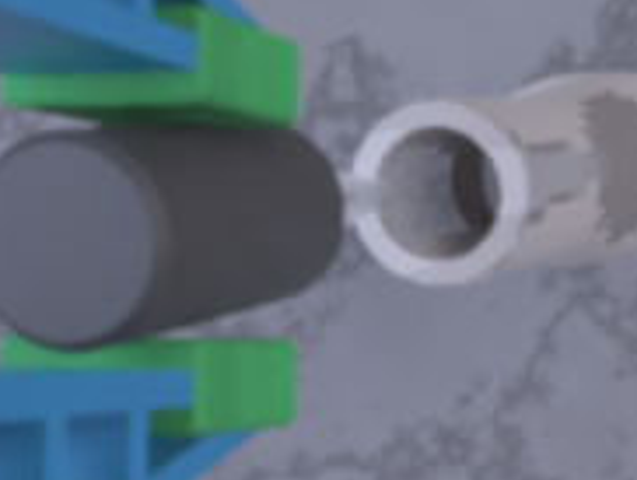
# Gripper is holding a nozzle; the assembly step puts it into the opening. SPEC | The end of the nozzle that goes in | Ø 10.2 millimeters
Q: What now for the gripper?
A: It's lined up and straight, so guide it straight in.
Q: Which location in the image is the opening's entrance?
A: (437, 194)
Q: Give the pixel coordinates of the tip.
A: (387, 192)
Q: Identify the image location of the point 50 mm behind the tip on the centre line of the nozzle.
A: (181, 224)
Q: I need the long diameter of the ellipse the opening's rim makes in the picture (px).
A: 136 px
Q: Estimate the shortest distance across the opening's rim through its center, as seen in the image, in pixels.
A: 127 px
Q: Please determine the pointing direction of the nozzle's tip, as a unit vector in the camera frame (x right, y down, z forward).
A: [0.25, -0.12, 0.96]
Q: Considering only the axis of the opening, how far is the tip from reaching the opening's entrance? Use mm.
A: 18 mm
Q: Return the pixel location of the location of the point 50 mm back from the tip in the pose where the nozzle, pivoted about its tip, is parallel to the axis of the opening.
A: (181, 224)
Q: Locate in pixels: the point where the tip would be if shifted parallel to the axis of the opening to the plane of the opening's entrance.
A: (441, 183)
